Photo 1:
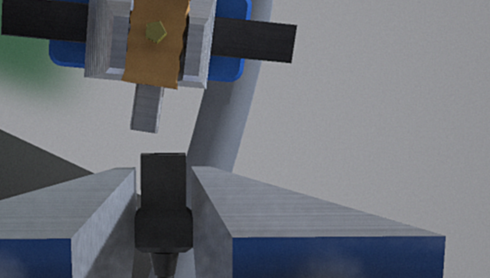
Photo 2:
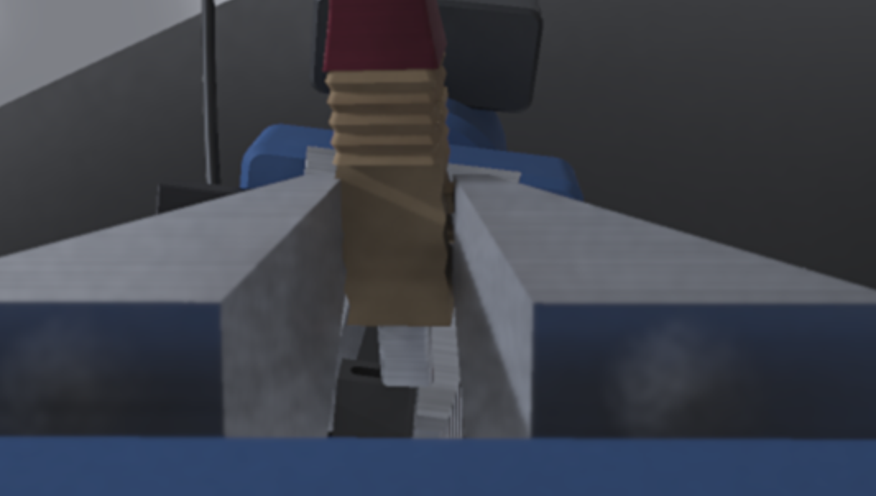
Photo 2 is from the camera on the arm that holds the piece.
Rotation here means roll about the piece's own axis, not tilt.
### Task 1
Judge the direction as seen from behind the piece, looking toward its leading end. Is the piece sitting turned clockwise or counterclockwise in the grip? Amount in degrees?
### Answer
Clockwise, 6.9°
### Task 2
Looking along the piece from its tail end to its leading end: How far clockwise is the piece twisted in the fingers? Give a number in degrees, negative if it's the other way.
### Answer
6.9
